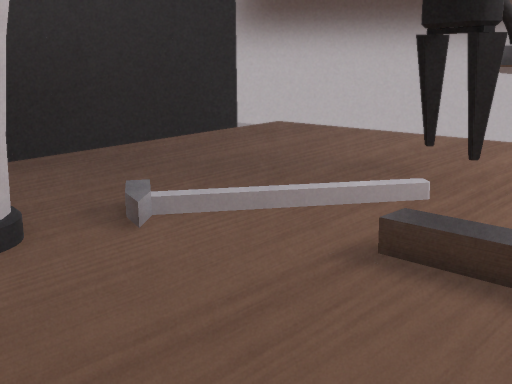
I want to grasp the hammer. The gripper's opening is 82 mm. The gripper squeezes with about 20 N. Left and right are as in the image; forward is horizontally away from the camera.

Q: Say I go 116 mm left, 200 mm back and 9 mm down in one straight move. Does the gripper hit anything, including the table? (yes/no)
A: yes
